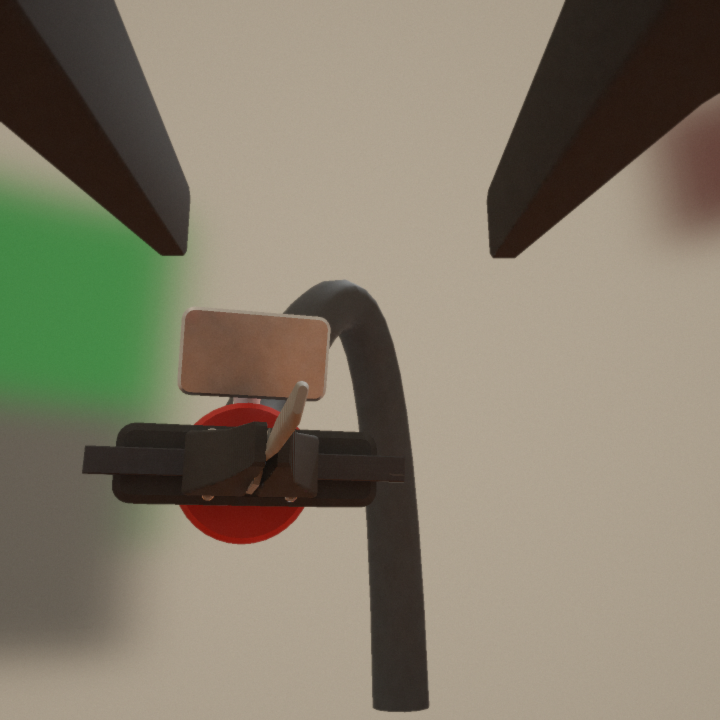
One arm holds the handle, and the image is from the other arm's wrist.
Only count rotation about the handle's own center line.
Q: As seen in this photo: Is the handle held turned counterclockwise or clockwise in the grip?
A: clockwise

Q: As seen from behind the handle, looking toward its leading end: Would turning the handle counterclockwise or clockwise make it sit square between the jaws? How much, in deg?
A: clockwise, 13 degrees

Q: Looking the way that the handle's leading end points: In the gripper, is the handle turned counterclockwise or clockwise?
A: counterclockwise
